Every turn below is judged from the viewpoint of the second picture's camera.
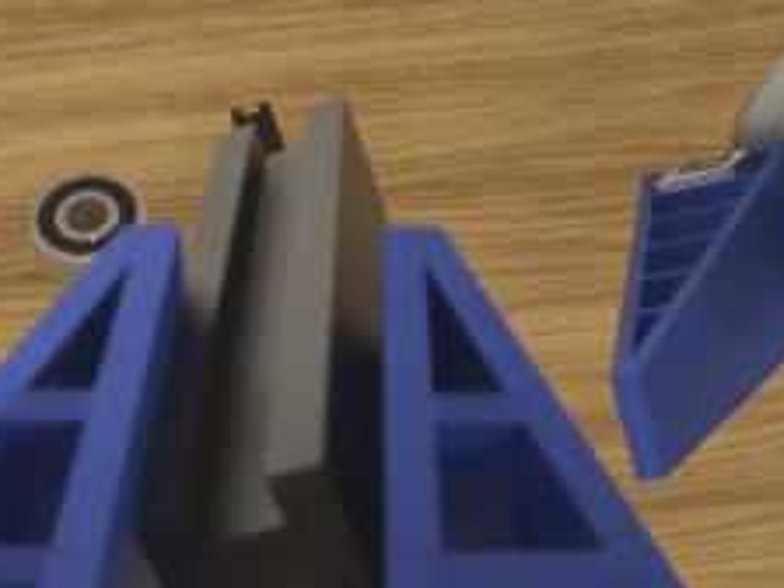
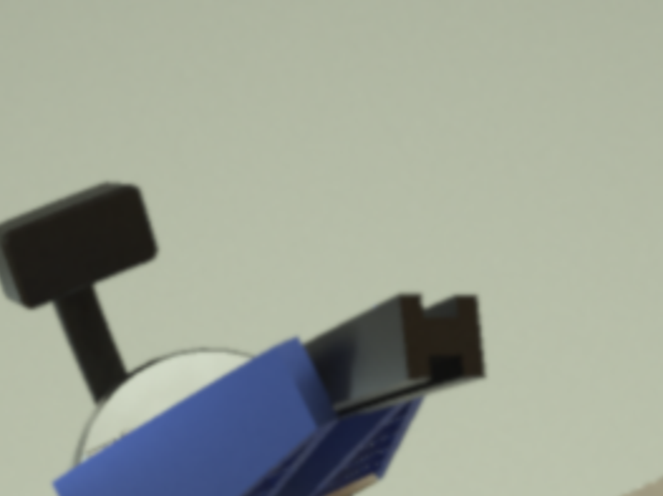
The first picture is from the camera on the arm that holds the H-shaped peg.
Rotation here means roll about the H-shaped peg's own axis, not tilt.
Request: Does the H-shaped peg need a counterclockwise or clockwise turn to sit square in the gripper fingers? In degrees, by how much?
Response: 19° counterclockwise
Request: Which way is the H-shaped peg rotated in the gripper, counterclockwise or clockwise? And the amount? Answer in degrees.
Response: 19° clockwise
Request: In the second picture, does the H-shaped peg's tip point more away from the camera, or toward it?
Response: toward
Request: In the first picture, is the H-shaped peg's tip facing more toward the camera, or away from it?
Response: away
